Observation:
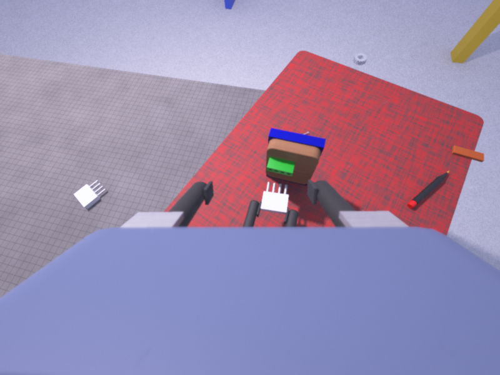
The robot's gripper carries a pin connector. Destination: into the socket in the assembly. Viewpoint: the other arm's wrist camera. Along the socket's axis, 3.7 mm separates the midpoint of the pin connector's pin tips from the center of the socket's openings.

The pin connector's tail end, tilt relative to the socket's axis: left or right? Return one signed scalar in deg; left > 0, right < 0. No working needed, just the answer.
-5.5
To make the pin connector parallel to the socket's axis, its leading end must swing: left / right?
right
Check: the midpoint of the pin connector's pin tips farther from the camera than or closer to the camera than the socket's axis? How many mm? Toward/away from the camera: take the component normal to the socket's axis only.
Hard to tell from this view: probably between 24 mm farther and 35 mm farther. A closer look or another angle would help.
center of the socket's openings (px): [279, 171]
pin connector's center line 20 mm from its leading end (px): [275, 197]
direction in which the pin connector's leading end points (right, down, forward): [0.18, -0.90, 0.39]
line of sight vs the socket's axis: 61.9°
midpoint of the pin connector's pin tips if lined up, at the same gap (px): [278, 174]
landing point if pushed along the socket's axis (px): [278, 181]
